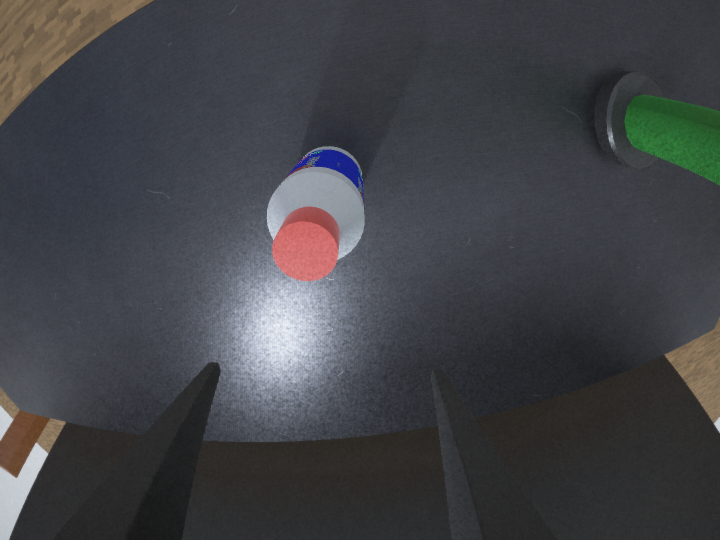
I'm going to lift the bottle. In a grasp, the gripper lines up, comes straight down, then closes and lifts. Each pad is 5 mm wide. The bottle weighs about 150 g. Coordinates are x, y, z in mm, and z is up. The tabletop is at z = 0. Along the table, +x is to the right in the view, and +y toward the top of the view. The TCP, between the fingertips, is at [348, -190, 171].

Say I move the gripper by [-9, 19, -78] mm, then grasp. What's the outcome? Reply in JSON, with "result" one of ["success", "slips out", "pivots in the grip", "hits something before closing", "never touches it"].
{"result": "success"}

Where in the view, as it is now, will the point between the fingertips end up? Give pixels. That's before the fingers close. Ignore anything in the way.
[315, 223]
